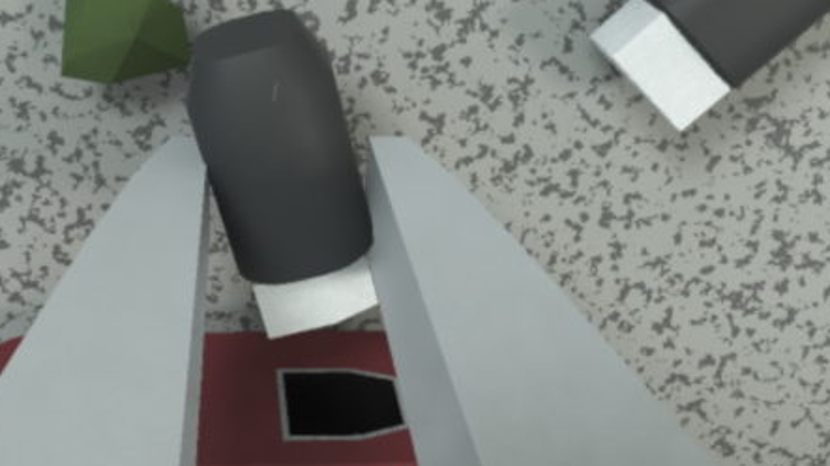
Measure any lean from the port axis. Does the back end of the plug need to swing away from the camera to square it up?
Yes
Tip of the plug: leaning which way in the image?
Right
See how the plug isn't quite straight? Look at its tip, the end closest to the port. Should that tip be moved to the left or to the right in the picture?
Left
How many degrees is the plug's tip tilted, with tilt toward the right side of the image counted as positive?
15°
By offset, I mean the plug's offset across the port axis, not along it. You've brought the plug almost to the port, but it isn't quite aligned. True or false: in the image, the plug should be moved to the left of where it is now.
False
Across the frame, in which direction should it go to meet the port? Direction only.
right
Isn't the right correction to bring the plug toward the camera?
Yes
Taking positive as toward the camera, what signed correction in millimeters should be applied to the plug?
+5.6 mm
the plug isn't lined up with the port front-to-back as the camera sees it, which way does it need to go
forward, toward the camera
